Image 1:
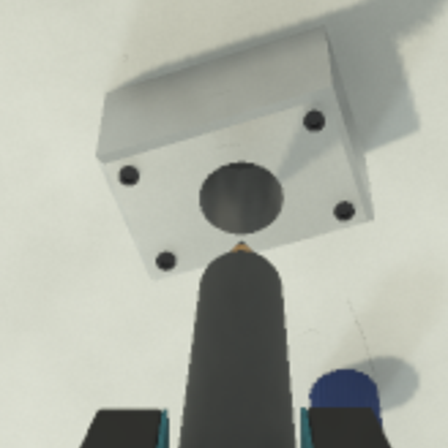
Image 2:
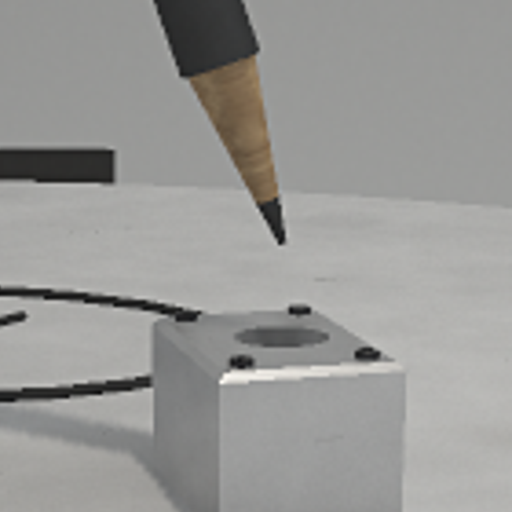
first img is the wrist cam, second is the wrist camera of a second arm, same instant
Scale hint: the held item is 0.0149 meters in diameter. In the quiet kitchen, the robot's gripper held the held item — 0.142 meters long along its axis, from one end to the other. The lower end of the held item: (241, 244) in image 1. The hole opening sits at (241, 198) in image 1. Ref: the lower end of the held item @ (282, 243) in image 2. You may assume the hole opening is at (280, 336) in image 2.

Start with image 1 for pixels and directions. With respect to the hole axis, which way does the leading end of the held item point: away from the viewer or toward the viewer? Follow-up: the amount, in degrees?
away, 20°
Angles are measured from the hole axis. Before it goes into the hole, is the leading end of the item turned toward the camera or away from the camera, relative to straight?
away
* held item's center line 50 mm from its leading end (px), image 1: (240, 314)
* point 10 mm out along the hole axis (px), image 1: (241, 224)
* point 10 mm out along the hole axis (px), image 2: (281, 284)
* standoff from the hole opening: 17.6 mm
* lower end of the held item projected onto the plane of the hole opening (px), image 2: (281, 336)
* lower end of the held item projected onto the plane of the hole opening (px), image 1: (241, 199)
